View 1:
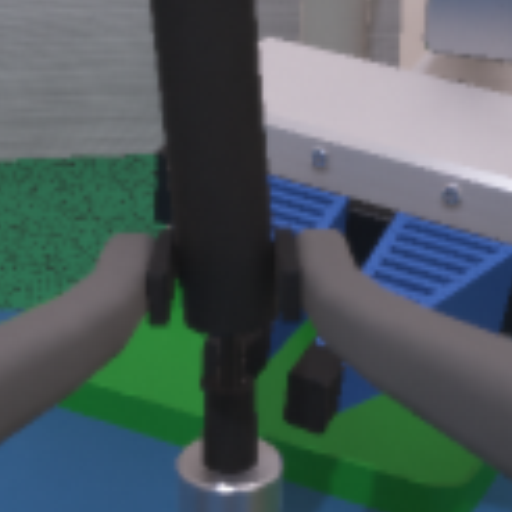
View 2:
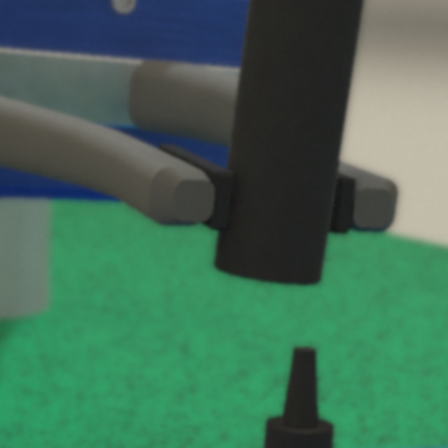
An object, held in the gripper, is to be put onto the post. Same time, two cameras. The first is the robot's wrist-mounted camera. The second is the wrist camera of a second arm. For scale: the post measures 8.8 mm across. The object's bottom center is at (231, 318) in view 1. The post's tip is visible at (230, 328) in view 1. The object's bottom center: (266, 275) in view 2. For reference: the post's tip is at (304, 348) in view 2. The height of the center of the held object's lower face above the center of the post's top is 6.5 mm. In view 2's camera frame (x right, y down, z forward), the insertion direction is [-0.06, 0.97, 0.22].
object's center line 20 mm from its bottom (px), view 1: (218, 177)
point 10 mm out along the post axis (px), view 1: (231, 266)
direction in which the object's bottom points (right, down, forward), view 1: [0.08, 0.95, 0.30]
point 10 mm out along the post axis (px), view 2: (310, 261)
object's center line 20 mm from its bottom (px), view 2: (291, 107)
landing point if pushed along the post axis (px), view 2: (263, 328)
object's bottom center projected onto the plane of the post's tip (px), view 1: (231, 361)
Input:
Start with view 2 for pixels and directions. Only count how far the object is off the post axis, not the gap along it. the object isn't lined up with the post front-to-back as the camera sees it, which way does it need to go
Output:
forward, toward the camera
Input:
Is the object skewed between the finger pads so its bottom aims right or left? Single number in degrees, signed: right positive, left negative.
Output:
-3
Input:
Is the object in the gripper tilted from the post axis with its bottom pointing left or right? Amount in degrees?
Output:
5° left
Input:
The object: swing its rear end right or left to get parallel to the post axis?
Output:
left
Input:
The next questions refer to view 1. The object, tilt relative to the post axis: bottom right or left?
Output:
right
